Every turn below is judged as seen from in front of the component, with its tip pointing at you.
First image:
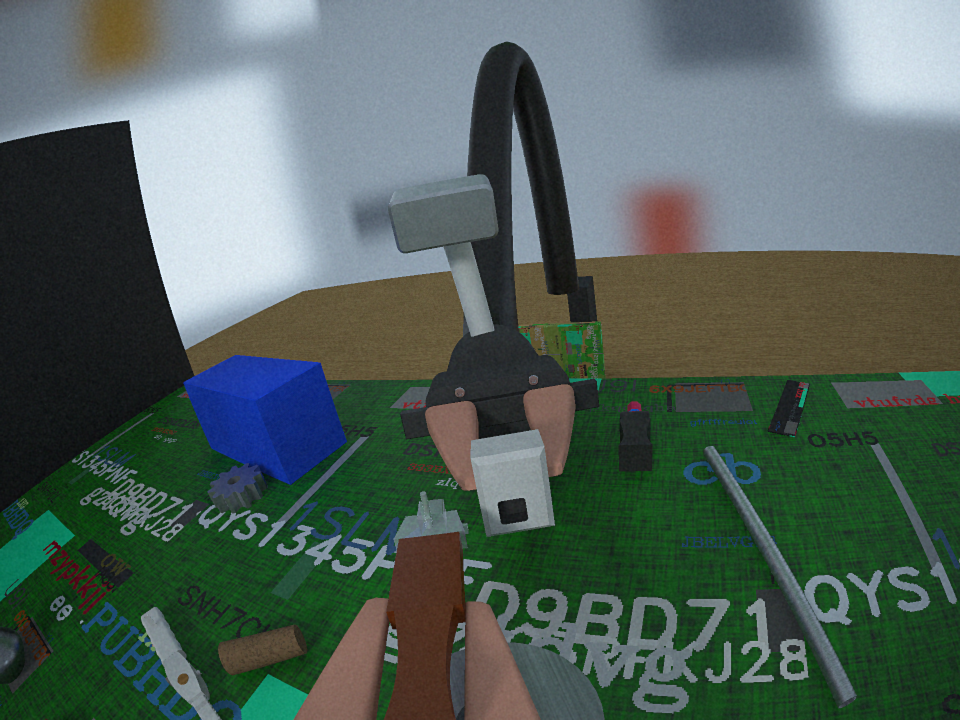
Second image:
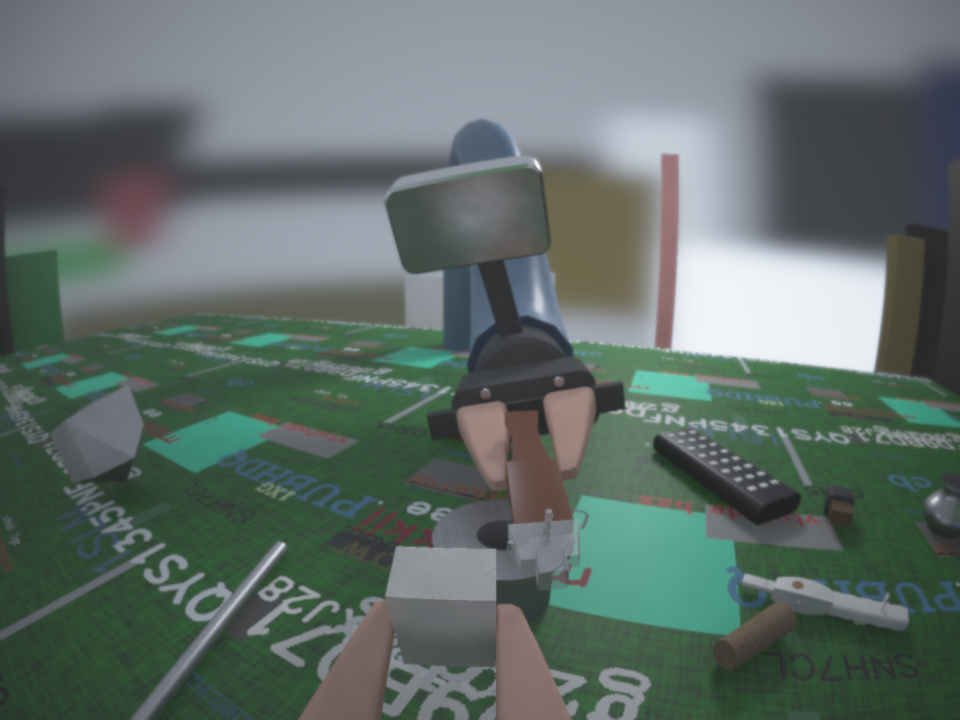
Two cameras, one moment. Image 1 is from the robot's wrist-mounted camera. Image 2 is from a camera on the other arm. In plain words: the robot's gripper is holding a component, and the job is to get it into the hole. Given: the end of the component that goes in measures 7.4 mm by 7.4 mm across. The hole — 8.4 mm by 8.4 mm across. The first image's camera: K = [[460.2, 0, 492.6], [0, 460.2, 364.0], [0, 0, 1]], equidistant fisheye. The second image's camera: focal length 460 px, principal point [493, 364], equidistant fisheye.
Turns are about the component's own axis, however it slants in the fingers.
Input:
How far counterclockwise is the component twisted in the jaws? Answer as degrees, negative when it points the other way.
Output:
-9
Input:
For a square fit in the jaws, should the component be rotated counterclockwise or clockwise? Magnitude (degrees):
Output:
counterclockwise, 9°
